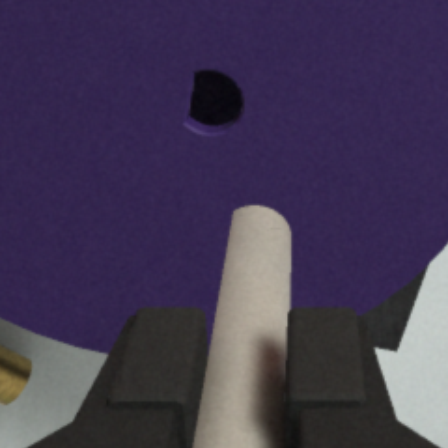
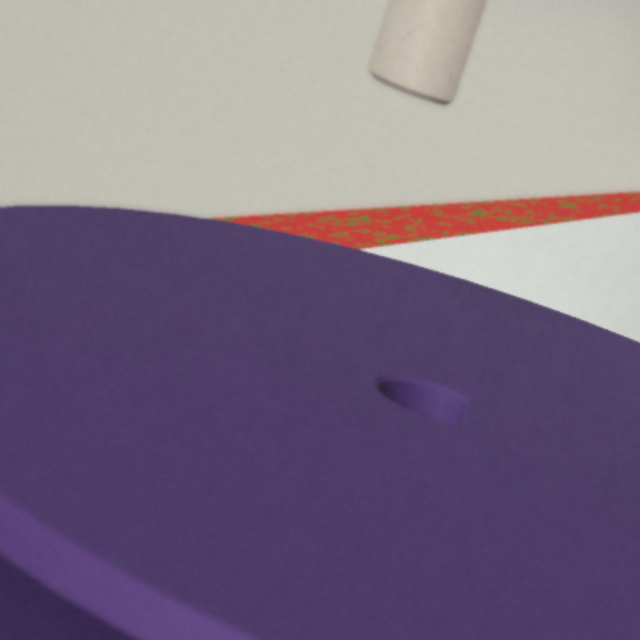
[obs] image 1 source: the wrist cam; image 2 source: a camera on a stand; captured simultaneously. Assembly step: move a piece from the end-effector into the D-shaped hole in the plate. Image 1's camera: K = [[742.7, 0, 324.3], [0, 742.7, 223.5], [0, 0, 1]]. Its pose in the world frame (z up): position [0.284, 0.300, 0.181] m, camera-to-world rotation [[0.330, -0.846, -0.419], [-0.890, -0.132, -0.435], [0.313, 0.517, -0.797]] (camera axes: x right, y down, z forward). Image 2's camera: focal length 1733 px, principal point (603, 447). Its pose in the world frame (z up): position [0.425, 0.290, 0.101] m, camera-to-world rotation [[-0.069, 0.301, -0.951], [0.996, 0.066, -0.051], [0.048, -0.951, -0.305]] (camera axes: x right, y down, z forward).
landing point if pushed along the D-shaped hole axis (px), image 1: (263, 159)
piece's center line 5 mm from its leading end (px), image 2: (429, 48)
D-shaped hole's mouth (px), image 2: (432, 399)
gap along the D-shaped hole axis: 31.4 mm

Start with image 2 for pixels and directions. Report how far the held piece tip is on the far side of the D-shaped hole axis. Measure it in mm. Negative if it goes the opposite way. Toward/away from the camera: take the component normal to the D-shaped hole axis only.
9.4

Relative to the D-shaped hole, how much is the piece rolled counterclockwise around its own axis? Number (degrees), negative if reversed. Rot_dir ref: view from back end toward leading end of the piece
13
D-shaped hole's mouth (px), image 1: (209, 103)
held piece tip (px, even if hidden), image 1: (255, 235)
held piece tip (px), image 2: (416, 91)
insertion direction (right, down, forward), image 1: [-0.03, -0.48, 0.88]
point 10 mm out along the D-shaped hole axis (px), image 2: (459, 319)
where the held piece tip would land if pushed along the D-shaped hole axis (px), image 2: (334, 343)
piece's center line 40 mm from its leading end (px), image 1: (237, 398)
